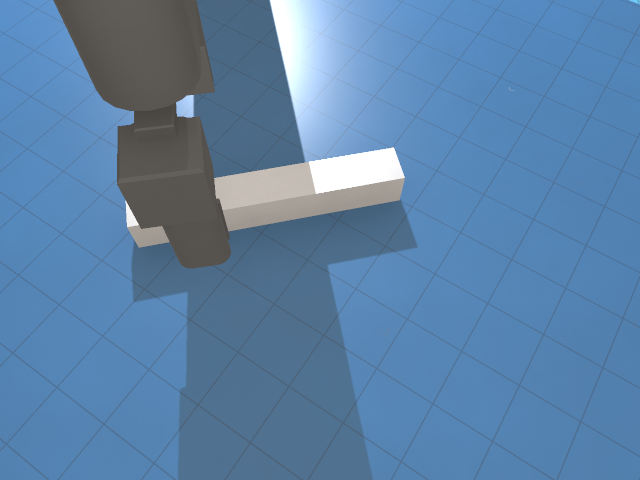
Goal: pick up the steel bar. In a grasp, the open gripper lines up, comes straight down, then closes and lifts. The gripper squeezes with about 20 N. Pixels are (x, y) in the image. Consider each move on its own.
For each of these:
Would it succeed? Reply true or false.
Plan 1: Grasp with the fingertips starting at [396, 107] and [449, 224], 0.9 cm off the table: false
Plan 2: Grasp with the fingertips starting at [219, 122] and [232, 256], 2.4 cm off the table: false
